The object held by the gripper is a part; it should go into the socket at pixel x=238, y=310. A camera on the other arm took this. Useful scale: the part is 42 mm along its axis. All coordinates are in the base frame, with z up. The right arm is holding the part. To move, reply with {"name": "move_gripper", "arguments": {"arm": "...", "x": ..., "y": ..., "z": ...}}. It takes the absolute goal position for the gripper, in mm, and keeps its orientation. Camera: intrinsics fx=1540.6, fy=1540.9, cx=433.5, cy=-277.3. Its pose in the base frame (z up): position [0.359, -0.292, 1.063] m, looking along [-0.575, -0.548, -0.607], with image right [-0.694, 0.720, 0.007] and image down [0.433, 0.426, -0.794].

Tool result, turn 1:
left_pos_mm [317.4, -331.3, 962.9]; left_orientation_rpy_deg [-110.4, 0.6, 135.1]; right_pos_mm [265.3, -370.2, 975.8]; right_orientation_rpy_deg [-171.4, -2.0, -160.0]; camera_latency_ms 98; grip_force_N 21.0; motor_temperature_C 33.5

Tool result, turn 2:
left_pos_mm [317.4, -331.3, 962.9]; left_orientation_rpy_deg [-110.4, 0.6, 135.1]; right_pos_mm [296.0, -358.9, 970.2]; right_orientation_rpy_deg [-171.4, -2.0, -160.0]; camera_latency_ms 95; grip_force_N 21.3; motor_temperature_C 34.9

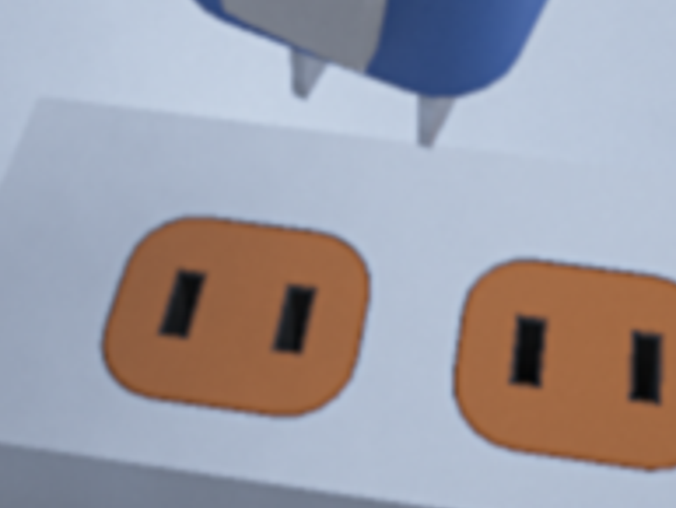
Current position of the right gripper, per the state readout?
[296.0, -358.9, 970.2]
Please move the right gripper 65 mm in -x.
{"name": "move_gripper", "arguments": {"arm": "right", "x": 231.0, "y": -358.9, "z": 970.2}}
